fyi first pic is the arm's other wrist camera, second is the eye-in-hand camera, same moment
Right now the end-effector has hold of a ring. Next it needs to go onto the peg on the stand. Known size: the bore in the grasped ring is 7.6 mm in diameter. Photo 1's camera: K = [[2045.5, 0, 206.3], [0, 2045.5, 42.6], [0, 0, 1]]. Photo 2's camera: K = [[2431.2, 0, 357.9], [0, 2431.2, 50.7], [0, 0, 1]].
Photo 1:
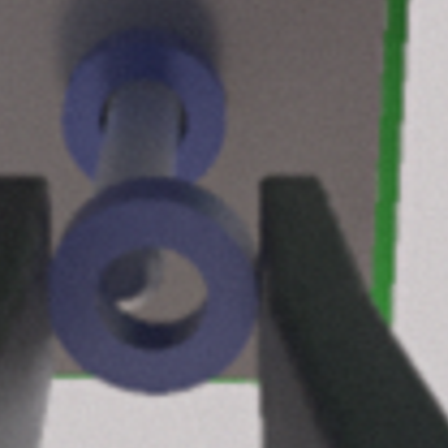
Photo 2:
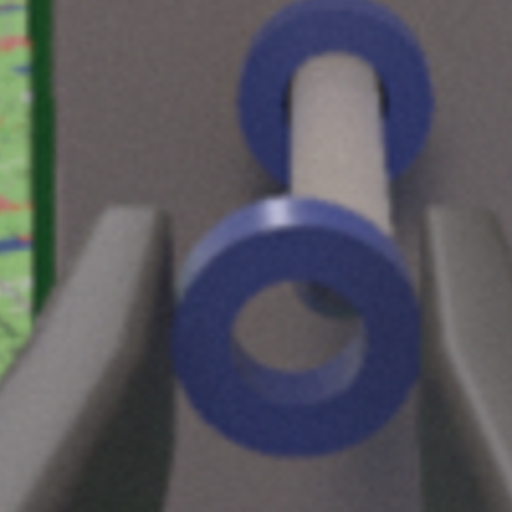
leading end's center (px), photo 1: (157, 271)
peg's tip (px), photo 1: (119, 275)
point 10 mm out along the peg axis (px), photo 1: (110, 335)
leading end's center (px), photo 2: (295, 310)
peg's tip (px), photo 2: (342, 277)
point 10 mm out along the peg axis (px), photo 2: (345, 345)
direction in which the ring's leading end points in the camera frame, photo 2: [-0.06, -0.28, 0.96]
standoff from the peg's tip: 2.1 mm
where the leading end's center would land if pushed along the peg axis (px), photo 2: (295, 297)
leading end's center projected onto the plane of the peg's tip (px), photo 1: (158, 259)
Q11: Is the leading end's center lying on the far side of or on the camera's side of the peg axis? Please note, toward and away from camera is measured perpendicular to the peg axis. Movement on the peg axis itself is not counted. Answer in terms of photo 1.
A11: camera's side
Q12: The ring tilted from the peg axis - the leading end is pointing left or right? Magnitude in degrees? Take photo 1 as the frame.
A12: right, 2°
